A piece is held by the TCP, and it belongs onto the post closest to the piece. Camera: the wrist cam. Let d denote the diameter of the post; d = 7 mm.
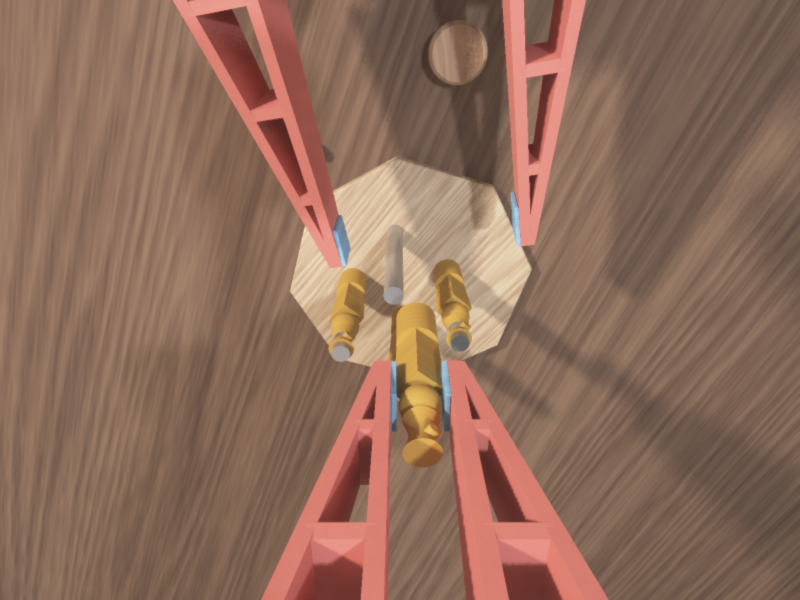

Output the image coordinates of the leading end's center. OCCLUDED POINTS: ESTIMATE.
(415, 318)
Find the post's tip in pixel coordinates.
(393, 295)
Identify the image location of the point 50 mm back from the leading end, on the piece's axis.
(421, 425)
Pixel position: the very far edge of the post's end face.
(393, 304)
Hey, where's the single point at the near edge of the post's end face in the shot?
(393, 286)
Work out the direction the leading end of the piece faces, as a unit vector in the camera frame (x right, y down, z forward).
[0.00, -0.50, 0.86]
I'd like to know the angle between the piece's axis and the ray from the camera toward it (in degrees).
32°
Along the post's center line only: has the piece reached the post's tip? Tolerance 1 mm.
no
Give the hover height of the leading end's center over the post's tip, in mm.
13.2 mm
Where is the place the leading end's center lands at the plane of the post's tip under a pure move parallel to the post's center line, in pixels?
(415, 299)
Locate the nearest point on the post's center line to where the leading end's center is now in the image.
(393, 314)
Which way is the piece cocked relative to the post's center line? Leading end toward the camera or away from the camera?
toward
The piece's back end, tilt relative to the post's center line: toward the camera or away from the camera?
away
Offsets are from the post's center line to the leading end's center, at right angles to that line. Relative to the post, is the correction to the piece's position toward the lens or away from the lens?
Toward the lens
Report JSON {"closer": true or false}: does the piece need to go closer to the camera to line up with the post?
{"closer": true}
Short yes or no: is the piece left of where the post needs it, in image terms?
No
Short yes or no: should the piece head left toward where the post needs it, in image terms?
Yes
